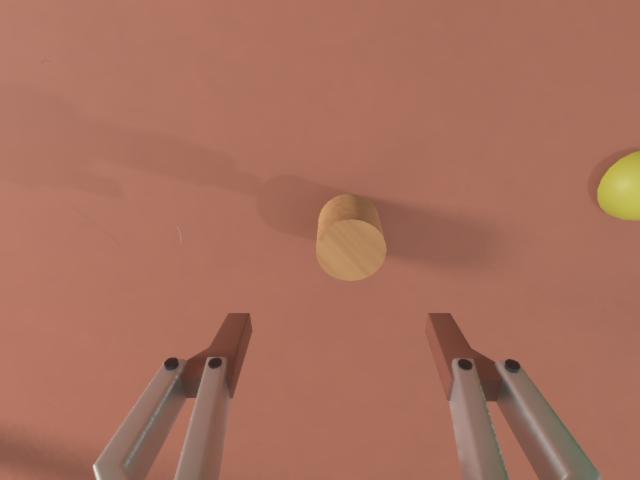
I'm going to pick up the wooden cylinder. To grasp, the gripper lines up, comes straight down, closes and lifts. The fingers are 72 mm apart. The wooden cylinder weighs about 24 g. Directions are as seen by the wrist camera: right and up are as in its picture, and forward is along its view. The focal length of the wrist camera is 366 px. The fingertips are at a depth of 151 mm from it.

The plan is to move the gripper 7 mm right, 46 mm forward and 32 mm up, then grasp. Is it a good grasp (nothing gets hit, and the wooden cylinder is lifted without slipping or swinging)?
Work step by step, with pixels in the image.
Open fingertips: (280, 244) and (414, 243)
Their height above the table: 31 mm
Way in: clear.
The fingers overlap it by 6 mm from their tips.
Width at the pads: 36 mm
Once gripped, the pads press on it head-on.
Weight: about 24 g
Center of mass: (349, 235), 2 mm horizontally from the middle of where it's gripped
The pads can hold that.
Answer: Yes.

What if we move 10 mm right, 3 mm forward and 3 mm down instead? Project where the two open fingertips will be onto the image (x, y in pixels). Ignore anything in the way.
(275, 327) and (448, 328)

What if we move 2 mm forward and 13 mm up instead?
(252, 290) and (424, 289)

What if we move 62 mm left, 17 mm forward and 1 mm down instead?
(124, 316) and (279, 316)

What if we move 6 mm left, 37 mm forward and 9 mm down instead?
(252, 323) and (392, 323)
